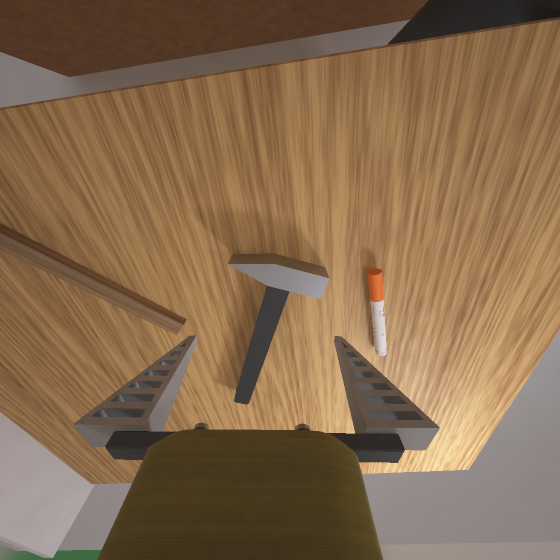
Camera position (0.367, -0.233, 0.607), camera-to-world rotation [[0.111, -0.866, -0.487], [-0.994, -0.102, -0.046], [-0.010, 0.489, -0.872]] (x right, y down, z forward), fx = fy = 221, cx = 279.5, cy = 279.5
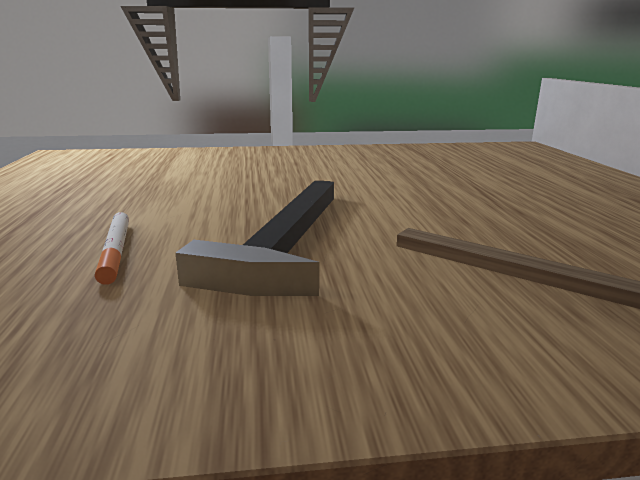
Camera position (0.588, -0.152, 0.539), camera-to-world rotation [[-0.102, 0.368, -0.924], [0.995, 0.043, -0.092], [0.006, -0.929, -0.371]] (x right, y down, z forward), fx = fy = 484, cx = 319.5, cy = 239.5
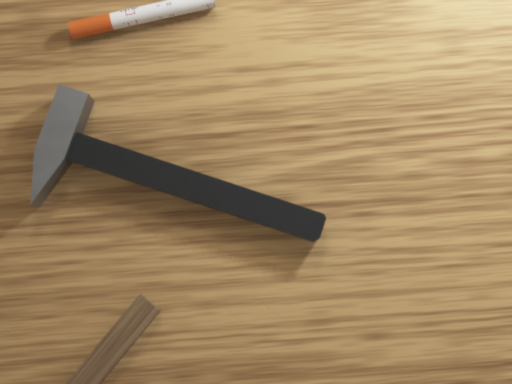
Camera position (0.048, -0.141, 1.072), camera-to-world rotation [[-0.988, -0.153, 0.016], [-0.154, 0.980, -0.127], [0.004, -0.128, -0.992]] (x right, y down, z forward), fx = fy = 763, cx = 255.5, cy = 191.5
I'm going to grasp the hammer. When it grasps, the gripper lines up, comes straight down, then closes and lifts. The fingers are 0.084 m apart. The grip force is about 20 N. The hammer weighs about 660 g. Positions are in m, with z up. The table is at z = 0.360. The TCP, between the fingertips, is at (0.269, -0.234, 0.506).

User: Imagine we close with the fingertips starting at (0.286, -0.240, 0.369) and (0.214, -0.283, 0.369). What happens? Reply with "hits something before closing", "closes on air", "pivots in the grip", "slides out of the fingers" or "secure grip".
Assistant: pivots in the grip
